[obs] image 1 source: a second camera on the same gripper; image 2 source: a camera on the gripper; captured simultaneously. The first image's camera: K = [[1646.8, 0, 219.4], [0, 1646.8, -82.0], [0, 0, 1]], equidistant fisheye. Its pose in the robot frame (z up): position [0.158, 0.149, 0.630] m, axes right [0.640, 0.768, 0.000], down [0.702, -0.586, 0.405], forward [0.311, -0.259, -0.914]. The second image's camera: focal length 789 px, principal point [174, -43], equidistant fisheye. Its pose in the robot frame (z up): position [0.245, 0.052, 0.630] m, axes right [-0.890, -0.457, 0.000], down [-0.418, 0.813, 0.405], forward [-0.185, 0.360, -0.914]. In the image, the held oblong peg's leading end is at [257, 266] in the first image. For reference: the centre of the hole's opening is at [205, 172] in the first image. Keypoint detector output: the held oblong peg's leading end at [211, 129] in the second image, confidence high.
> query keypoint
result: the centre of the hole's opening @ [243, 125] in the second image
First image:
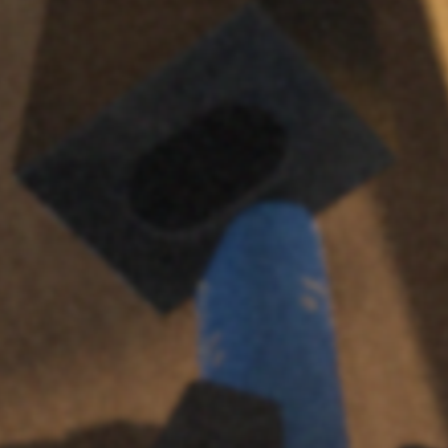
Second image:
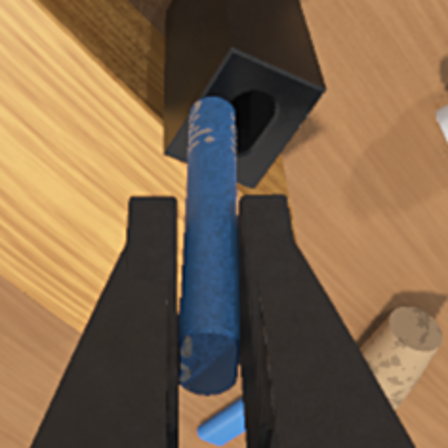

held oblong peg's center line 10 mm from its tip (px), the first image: [265, 364]
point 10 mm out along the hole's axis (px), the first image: [203, 257]
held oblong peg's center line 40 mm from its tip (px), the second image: [208, 351]
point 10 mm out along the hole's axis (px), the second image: [249, 167]
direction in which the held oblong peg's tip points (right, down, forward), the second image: [0.05, -0.38, 0.92]
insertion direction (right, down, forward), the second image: [0.00, -0.40, 0.91]
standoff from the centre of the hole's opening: 4.8 mm
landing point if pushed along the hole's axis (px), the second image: [210, 110]
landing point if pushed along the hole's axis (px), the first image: [256, 226]
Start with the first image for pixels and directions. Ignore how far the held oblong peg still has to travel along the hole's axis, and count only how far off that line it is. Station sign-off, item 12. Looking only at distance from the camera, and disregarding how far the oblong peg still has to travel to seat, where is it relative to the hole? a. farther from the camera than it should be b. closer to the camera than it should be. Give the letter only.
a
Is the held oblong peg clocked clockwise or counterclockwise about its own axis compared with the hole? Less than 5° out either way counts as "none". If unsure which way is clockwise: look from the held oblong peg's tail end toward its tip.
counterclockwise
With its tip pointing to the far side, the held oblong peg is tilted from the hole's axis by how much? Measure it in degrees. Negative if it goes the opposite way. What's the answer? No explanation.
-2
